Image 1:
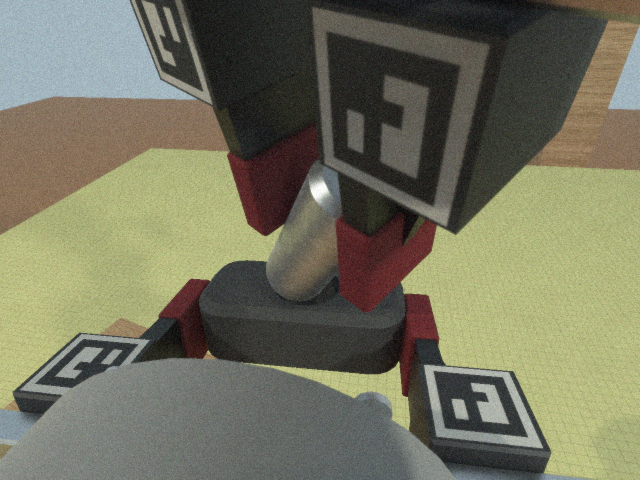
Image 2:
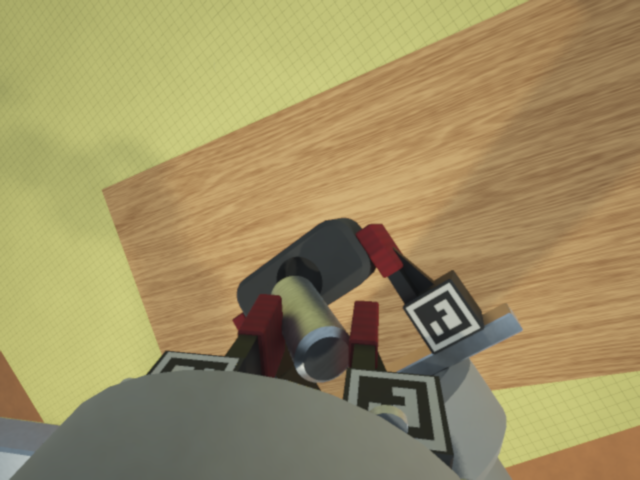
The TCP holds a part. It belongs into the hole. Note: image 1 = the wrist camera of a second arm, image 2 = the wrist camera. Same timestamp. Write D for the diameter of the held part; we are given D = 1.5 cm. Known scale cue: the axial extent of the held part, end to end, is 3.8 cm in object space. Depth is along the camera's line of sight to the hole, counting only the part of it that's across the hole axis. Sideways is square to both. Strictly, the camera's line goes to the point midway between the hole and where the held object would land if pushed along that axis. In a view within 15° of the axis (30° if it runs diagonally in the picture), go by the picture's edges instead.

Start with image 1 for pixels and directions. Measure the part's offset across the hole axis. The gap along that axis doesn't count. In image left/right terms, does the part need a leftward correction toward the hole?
No
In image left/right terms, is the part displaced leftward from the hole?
Yes
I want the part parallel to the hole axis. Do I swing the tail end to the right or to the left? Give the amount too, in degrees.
left, 17 degrees
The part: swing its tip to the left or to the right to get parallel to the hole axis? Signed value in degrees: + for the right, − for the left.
+17
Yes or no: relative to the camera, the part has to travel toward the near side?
No
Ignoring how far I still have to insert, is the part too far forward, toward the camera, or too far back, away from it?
It's too far forward.
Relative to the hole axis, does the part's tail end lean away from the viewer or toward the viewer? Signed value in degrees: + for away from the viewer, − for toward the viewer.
-33
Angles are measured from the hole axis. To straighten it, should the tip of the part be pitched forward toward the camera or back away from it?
The tip should be pitched forward toward the camera.
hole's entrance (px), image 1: (307, 284)
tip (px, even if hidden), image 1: (294, 274)
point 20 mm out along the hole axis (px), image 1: (305, 213)
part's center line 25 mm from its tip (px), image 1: (329, 221)
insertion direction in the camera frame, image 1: [0.01, 0.88, 0.47]
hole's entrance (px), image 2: (299, 281)
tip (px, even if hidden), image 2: (292, 295)
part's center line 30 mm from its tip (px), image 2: (317, 342)
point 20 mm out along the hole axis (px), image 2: (272, 295)
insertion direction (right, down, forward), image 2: [0.33, -0.10, 0.94]
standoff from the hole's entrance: 5 mm
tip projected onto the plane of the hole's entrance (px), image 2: (297, 292)
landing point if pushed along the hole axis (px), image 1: (295, 290)
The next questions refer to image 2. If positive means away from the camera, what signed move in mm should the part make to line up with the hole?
-2 mm
